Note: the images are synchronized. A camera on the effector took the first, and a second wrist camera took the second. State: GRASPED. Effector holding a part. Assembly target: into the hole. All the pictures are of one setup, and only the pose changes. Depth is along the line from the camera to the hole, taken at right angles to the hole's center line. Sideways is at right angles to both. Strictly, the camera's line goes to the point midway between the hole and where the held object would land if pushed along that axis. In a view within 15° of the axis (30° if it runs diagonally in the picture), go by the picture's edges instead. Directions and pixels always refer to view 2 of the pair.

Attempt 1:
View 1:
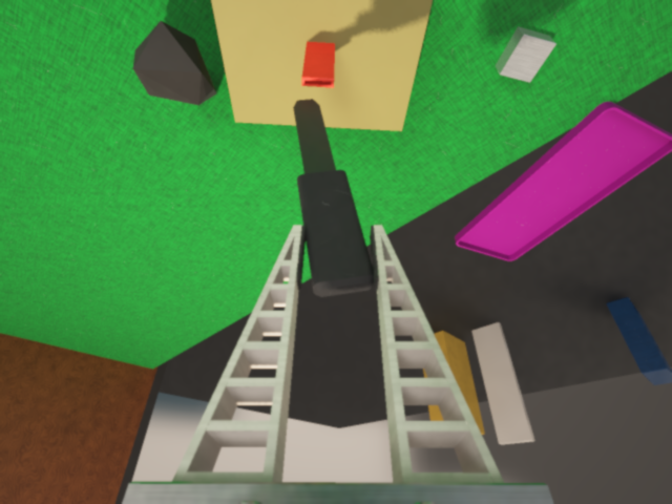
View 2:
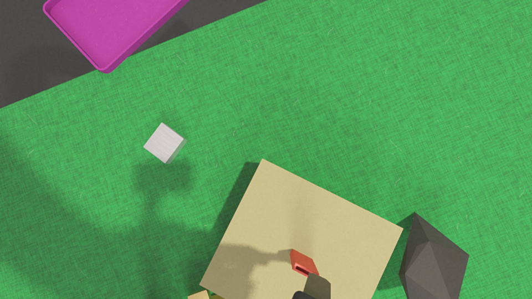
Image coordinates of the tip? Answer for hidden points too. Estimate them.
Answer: [319, 276]
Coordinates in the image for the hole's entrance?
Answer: [306, 272]
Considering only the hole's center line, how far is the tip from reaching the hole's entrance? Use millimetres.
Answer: 13 mm

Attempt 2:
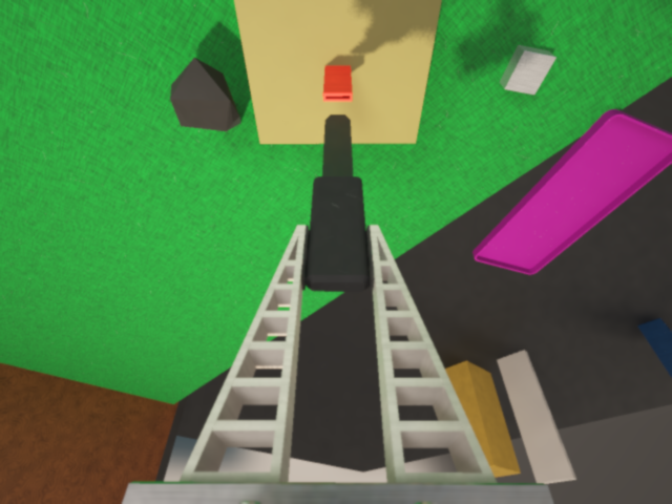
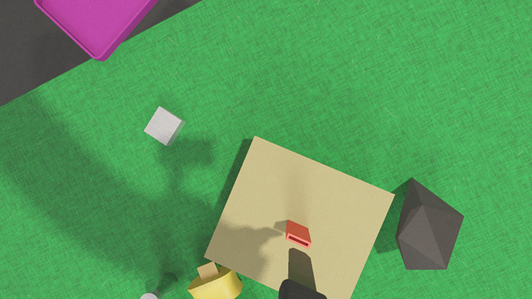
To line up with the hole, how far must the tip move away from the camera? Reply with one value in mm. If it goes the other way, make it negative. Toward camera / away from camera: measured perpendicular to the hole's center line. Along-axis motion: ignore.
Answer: 0
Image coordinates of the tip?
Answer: [299, 250]
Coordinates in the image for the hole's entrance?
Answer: [298, 241]
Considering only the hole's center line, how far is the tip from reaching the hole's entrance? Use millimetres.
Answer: 24 mm
